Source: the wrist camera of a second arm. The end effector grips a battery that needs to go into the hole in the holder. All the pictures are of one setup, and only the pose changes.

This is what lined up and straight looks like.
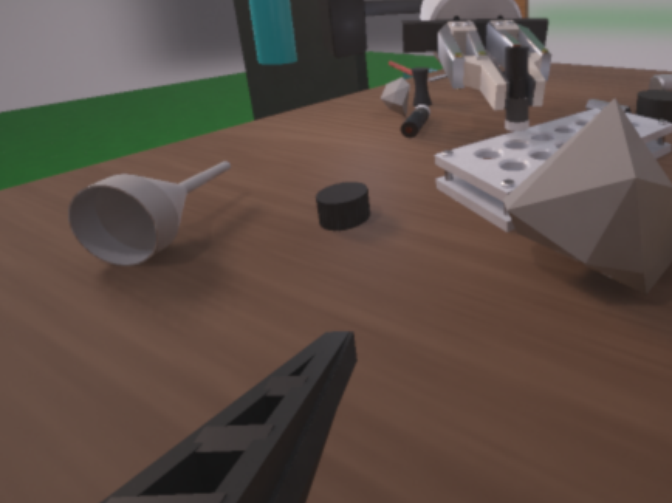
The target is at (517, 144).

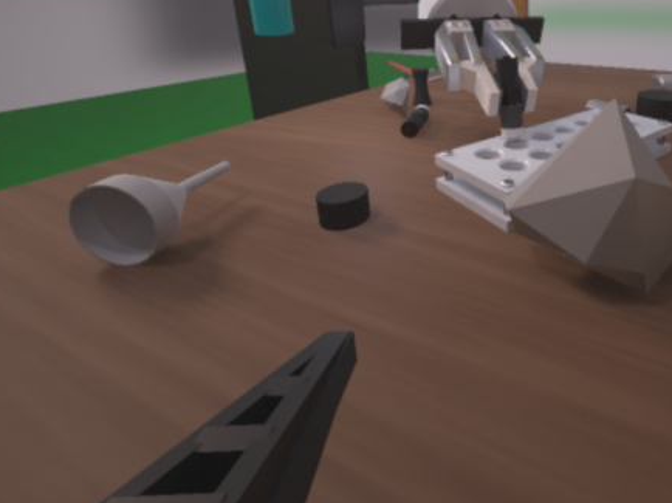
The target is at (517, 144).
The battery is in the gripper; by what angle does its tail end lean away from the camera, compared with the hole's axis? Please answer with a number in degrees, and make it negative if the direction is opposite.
9

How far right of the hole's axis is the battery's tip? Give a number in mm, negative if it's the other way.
-2.6

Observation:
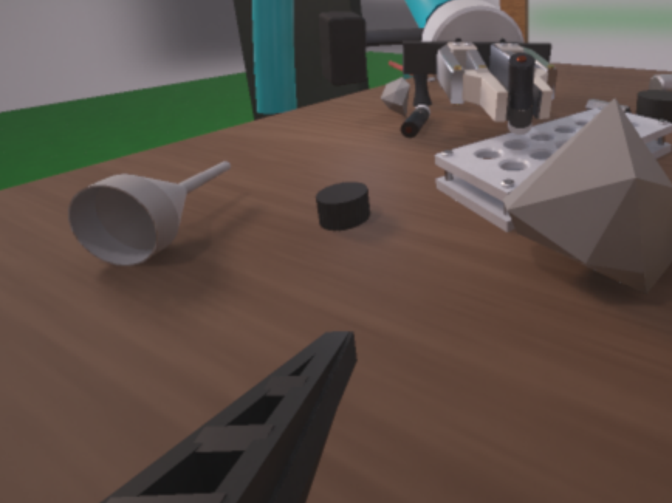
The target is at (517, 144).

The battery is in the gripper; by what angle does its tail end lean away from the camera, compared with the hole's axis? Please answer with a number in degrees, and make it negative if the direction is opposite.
-28

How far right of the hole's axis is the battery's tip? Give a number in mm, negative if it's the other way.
1.7

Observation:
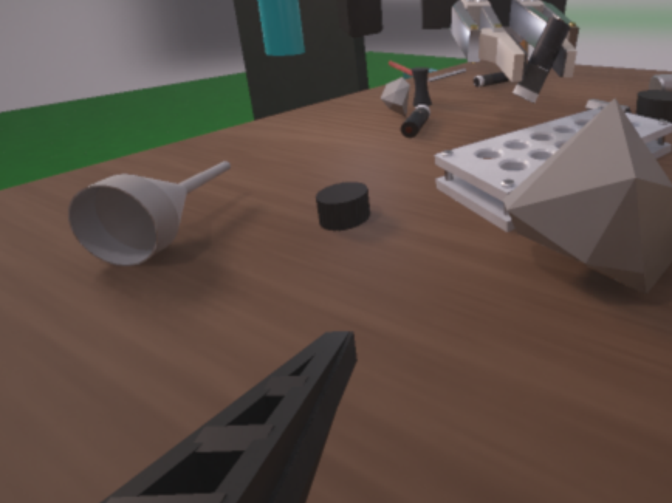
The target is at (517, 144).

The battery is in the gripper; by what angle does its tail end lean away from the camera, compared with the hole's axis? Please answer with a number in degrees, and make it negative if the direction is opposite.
11

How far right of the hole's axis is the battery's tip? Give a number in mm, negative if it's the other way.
4.0

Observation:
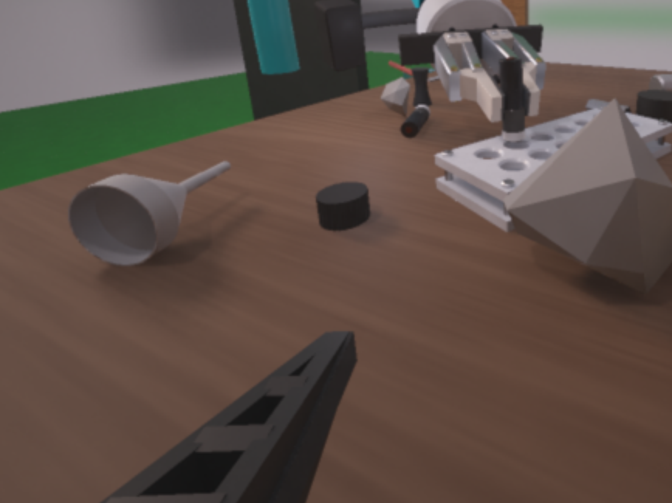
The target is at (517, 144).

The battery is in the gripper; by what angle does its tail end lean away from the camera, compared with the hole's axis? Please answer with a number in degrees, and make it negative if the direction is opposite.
-1

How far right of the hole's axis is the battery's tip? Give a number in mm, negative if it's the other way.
-1.8

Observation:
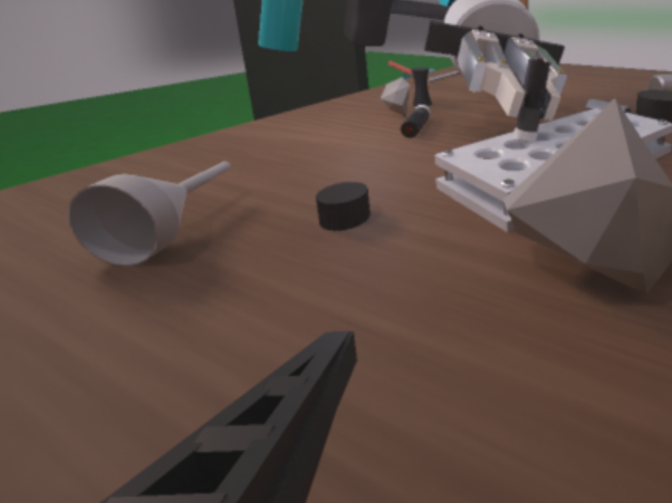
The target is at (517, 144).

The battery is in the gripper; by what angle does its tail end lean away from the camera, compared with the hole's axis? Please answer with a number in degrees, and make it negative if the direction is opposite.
5

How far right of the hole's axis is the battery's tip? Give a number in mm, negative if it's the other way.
5.0

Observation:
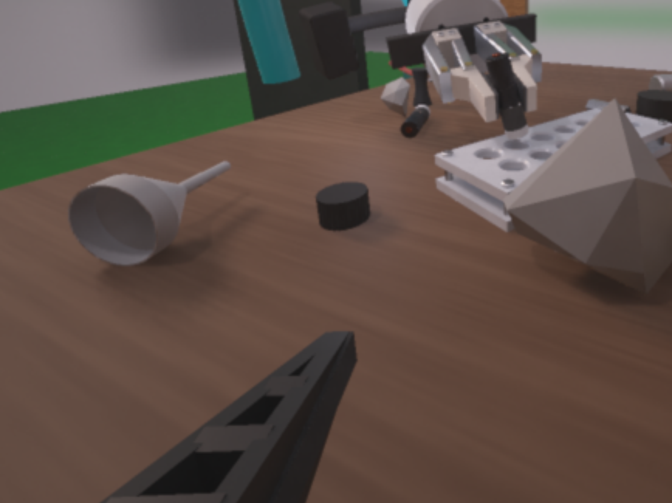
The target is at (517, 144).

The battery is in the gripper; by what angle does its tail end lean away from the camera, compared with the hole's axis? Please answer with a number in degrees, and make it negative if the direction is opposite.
-5

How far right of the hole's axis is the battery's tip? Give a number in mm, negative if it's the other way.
0.4

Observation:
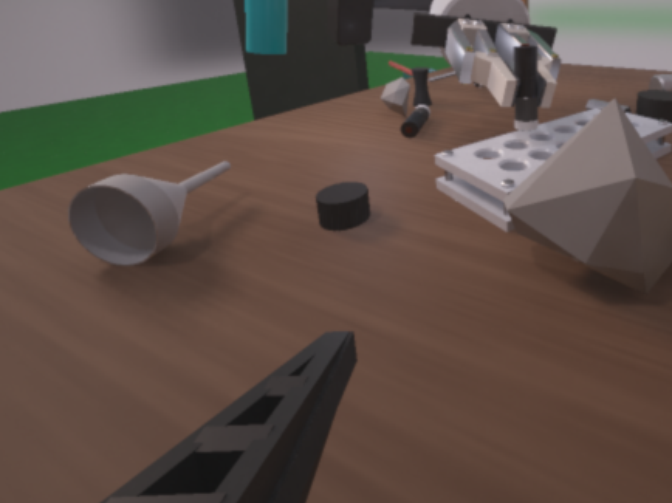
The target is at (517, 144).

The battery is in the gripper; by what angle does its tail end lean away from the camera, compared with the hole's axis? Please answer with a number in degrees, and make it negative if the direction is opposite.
2

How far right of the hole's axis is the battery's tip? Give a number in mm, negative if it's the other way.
5.8
